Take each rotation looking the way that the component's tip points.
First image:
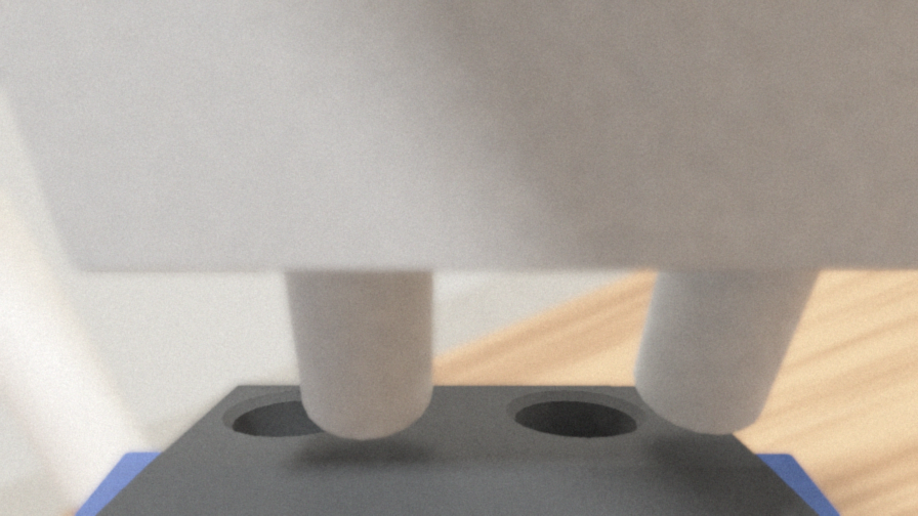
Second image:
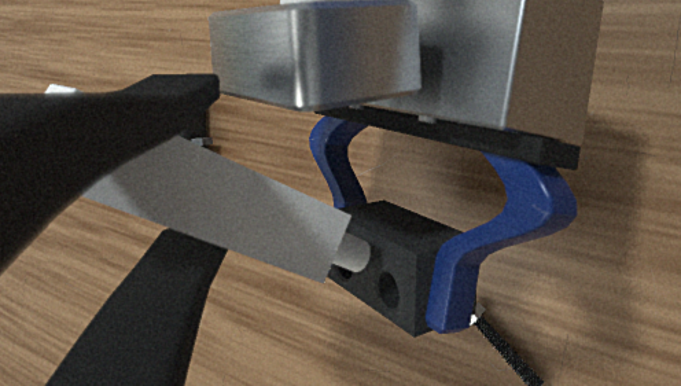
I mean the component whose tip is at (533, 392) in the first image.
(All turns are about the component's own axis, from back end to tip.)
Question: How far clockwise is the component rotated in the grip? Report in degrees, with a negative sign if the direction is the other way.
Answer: -10.7
